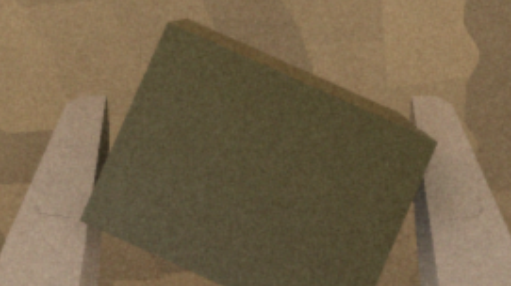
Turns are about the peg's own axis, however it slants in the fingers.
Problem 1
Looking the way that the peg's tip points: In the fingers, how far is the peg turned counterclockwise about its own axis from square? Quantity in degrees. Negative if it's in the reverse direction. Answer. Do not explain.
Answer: -23.8

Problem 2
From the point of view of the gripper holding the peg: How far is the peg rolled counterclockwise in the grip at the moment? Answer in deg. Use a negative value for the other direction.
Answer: -23.8

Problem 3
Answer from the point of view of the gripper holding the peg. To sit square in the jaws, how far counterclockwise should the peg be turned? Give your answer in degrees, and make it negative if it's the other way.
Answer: 23.8
